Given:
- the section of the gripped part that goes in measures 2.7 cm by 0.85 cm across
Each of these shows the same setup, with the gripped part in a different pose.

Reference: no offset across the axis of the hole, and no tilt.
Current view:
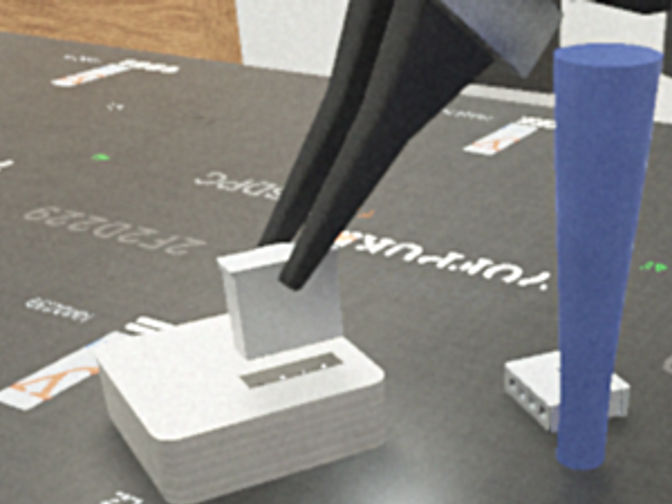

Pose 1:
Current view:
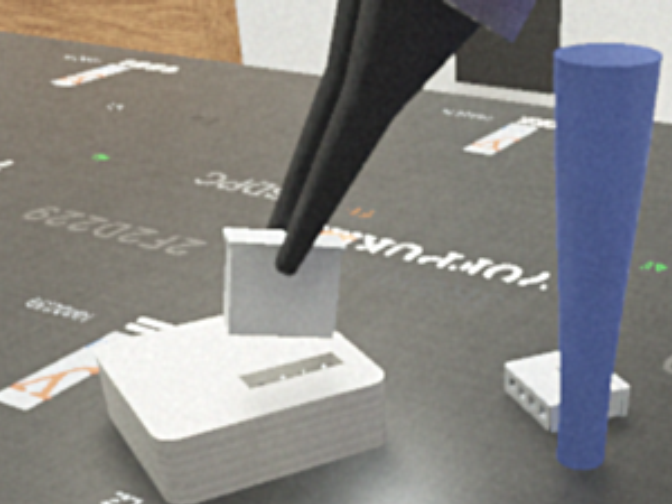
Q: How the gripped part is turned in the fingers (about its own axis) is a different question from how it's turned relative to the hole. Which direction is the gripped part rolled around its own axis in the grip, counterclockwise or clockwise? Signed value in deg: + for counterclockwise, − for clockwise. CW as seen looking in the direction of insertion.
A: 0
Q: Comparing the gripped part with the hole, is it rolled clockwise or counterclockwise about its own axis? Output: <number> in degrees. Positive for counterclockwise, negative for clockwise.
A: -13
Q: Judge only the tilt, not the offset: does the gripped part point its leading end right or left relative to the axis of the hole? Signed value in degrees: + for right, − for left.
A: -10
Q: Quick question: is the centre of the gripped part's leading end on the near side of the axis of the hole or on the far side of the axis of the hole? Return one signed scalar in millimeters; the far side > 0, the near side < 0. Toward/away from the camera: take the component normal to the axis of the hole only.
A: -0.5
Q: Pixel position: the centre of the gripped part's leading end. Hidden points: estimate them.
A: [278, 331]
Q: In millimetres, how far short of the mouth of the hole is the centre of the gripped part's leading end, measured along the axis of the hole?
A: 11.3 mm

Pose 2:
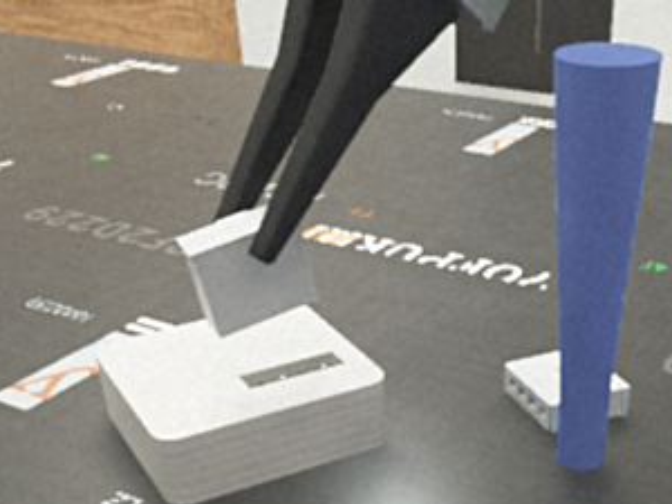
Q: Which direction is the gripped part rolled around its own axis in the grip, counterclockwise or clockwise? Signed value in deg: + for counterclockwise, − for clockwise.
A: -10
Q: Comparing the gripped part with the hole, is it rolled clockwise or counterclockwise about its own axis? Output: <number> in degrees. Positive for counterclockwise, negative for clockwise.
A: -1
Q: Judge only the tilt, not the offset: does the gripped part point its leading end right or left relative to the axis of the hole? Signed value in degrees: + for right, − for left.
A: 7
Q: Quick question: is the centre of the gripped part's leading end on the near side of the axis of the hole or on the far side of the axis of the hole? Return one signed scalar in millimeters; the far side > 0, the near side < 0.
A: -2.5
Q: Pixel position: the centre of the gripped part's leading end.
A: [263, 312]
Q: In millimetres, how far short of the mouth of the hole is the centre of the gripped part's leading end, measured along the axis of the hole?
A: 17.8 mm

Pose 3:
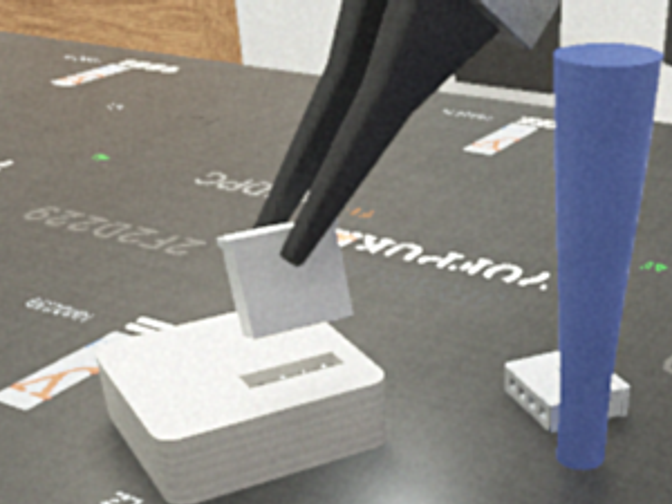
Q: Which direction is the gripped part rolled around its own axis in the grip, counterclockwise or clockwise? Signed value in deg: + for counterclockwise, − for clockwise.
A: 0
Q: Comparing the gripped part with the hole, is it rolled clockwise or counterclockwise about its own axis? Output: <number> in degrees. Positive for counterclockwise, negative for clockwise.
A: 0
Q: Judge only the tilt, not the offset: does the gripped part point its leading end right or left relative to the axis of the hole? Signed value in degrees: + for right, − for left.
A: 6
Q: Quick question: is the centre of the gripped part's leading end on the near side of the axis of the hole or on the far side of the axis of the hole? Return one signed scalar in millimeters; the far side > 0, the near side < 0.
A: -5.2
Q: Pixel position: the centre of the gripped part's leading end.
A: [298, 326]
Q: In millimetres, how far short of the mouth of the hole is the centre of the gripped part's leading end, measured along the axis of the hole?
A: 14.4 mm

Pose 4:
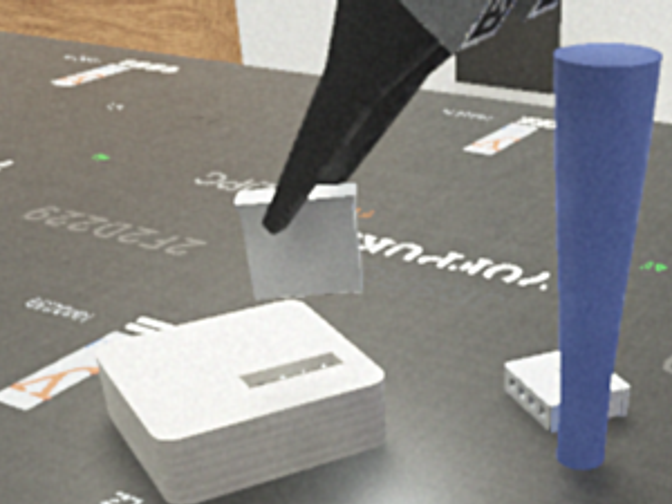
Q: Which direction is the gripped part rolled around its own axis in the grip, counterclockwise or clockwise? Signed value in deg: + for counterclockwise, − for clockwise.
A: 30
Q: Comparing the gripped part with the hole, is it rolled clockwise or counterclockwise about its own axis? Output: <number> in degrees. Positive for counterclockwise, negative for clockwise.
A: -28
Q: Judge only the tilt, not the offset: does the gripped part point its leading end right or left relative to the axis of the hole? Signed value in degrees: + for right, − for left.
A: 3
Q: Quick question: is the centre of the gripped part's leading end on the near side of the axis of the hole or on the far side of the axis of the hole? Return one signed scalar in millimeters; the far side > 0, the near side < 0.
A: 1.1
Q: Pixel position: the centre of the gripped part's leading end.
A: [310, 289]
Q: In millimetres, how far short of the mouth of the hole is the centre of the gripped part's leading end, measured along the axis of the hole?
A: 21.3 mm

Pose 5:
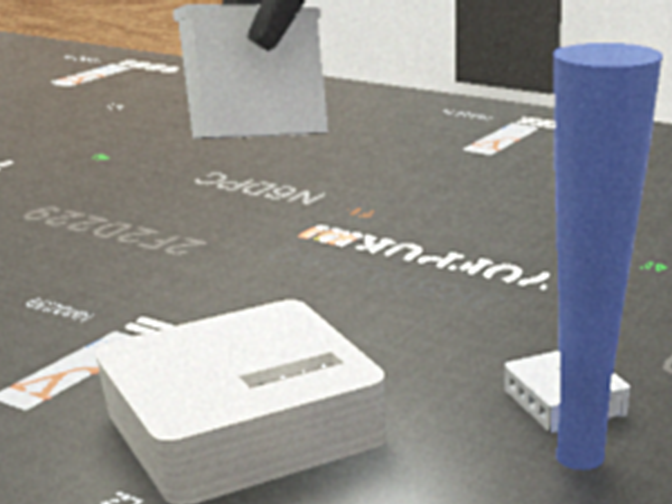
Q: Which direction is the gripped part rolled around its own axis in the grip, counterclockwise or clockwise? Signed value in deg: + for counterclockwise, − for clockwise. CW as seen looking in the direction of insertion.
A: -1
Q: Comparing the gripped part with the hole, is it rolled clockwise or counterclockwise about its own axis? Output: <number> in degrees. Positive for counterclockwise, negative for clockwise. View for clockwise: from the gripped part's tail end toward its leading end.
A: 1
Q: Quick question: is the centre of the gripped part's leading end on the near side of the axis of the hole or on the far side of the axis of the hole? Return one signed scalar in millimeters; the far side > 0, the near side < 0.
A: -20.1
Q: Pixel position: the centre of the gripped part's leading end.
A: [261, 136]
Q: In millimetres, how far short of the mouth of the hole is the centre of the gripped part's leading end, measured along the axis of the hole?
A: 65.2 mm

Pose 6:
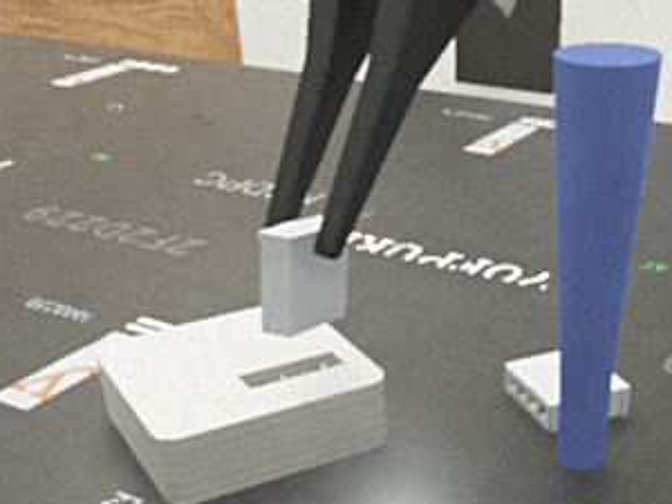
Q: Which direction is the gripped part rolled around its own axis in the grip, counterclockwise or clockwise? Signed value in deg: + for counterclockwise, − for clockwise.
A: 13
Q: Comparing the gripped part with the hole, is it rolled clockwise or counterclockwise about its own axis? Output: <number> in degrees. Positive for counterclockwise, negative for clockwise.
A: 35
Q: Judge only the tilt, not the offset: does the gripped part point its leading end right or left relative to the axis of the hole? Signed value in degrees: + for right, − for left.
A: -7
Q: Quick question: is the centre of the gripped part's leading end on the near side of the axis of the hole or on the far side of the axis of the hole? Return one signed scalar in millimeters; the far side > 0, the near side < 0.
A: -2.8
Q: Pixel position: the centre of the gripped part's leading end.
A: [304, 324]
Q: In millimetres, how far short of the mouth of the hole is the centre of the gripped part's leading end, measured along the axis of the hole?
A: 13.9 mm

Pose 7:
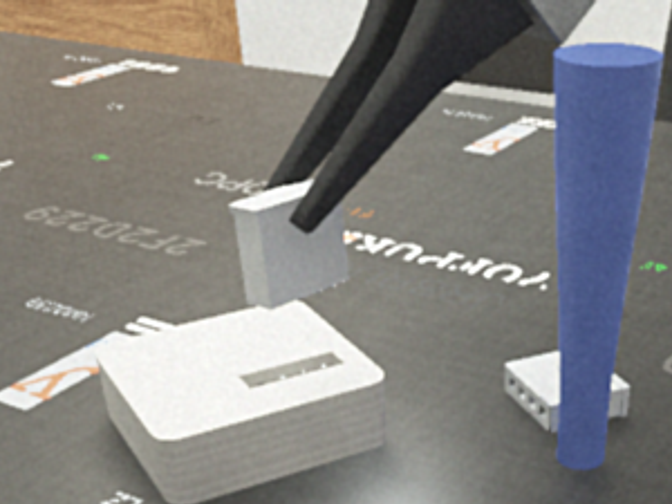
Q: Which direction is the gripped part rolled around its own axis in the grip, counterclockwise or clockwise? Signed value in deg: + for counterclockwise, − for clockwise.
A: 20
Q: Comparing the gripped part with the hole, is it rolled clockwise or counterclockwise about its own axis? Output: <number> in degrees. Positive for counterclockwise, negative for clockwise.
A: 20
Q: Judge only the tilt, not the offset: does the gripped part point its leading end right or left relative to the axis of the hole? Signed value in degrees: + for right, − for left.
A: 1
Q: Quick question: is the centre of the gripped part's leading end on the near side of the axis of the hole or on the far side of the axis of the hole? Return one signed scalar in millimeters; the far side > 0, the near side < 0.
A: -2.0
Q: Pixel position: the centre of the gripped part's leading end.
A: [299, 292]
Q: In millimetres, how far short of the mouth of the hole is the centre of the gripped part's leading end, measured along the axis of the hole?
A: 22.1 mm
